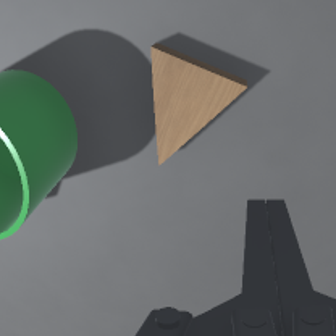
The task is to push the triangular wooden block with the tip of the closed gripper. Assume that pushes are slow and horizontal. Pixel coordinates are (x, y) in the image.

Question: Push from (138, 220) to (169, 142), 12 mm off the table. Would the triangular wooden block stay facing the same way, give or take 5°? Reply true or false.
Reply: true

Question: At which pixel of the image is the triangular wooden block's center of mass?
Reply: (186, 97)

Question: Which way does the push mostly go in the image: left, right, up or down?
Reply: up
